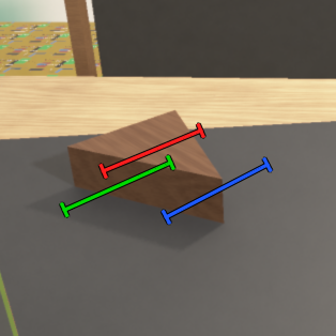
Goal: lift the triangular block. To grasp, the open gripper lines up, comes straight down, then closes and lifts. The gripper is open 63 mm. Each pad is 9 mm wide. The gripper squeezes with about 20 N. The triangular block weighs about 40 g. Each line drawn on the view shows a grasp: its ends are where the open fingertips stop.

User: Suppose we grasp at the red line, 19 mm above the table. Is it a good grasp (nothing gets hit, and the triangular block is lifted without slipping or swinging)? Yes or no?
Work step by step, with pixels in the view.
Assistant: Open fingertips: [103, 171] and [200, 130]
Way in: clear.
The fingers overlap it by 5 mm from their tips.
Width at the pads: 49 mm
Once gripped, the pads press on it about 25° from head-on.
Weight: about 40 g
Center of mass: [155, 162], 1 mm horizontally from the middle of where it's gripped
The pads can hold that.
Answer: Yes
